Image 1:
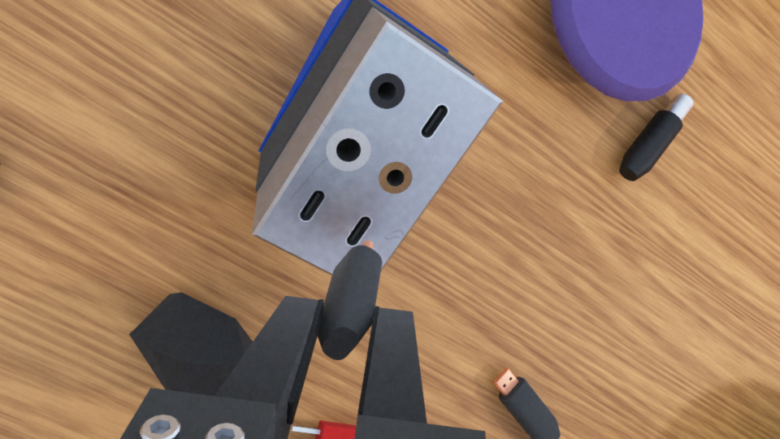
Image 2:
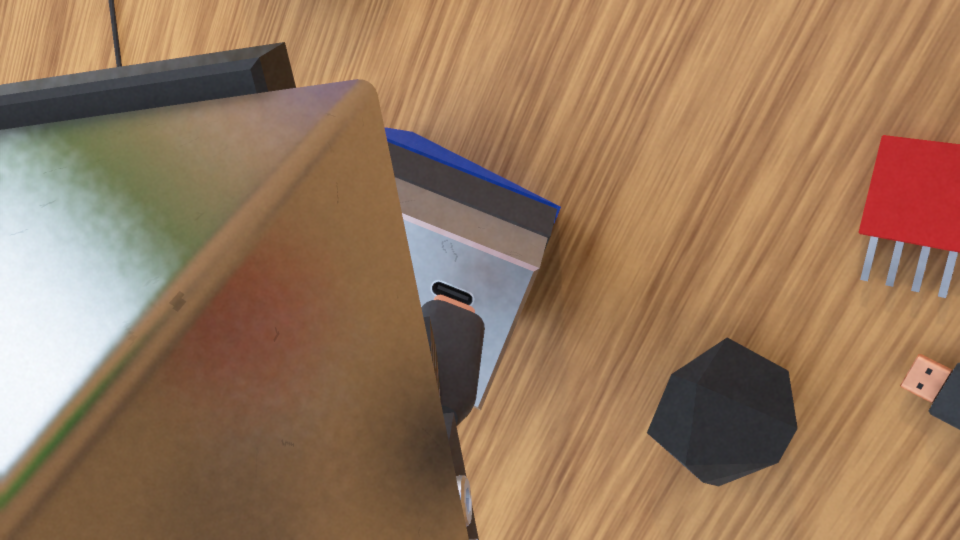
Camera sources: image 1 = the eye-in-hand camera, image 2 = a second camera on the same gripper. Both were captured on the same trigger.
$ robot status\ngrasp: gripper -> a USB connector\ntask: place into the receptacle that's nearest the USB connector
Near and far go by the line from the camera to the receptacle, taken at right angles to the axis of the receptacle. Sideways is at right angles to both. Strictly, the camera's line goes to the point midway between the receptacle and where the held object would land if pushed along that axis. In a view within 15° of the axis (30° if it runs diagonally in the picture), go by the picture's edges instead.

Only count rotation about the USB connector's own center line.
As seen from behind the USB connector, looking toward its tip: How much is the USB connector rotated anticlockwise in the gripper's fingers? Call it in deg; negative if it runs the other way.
-31

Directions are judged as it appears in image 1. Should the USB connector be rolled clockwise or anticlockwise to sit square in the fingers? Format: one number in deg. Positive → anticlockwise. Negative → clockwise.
31

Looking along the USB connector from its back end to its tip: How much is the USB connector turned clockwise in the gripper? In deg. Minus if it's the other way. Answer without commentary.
31

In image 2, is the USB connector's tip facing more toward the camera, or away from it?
Away
